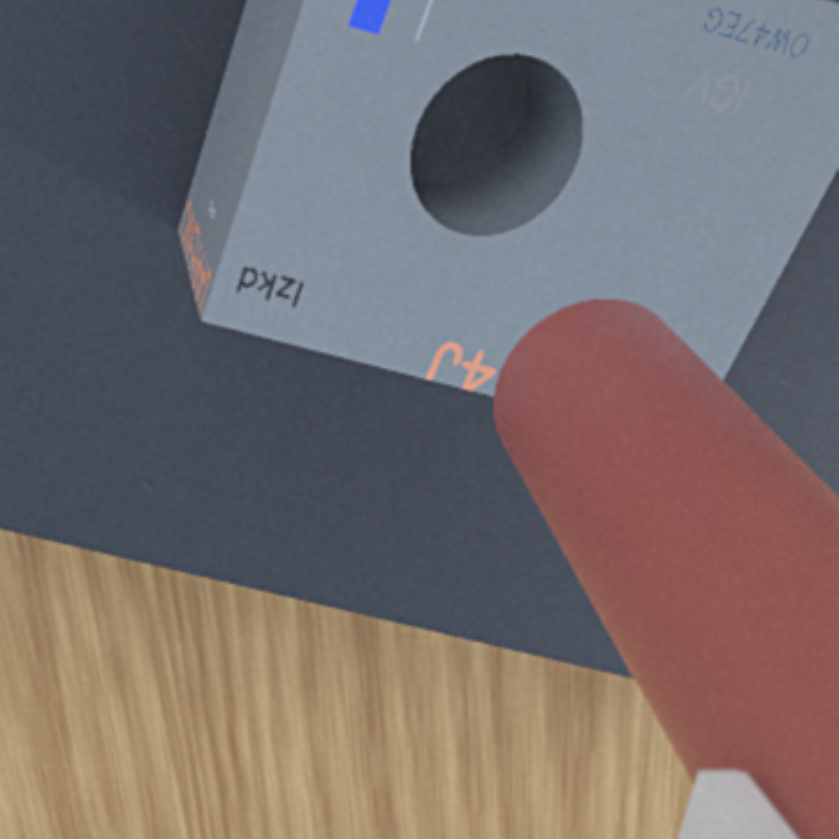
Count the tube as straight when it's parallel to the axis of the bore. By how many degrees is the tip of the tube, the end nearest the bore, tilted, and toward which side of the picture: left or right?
3° to the right
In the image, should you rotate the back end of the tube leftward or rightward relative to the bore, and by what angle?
Rightward, 3°
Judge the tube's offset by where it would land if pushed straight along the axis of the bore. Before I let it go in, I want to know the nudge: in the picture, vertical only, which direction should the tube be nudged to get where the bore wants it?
Up
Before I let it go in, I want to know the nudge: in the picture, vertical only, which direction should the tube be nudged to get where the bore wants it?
Up
